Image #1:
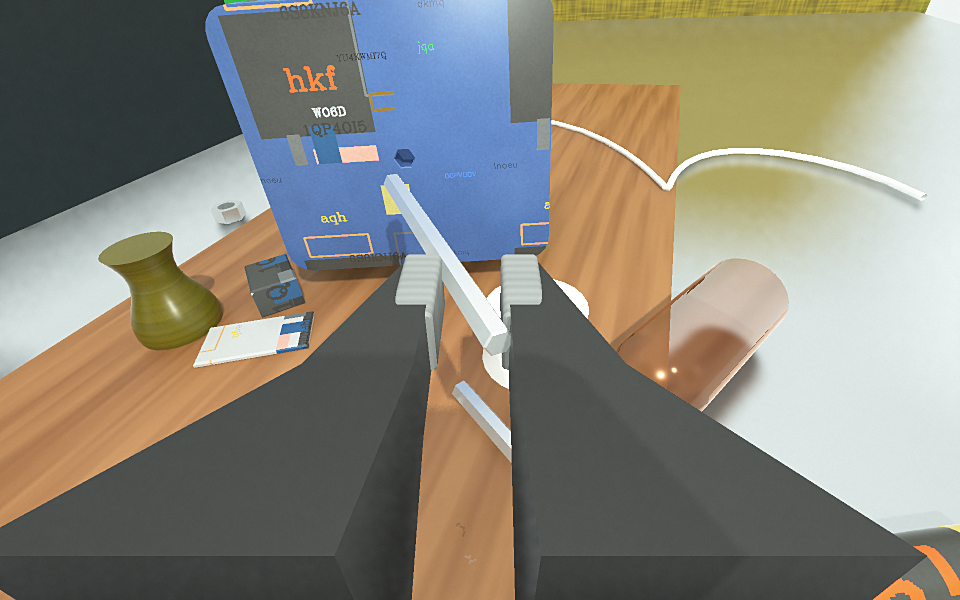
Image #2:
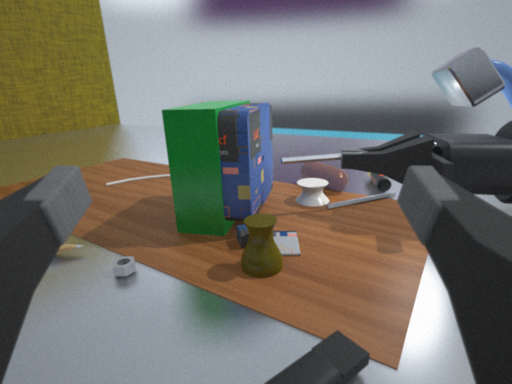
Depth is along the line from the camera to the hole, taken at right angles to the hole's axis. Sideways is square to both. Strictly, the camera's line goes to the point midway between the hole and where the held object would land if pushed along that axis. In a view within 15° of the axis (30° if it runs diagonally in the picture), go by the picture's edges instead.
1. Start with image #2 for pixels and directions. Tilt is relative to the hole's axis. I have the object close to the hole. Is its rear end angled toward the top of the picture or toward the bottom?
Top

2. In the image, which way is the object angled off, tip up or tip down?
Tip down

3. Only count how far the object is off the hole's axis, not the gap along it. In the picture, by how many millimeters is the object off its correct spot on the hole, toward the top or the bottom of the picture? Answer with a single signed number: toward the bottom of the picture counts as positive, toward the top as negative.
+1.4 mm

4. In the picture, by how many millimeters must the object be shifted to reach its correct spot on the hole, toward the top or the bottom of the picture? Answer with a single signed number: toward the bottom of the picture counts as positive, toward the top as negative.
-1.4 mm

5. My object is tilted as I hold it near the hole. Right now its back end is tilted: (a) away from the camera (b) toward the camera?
a

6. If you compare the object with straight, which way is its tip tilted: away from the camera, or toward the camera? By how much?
Toward the camera, 21 degrees

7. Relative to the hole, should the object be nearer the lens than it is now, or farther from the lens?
Farther
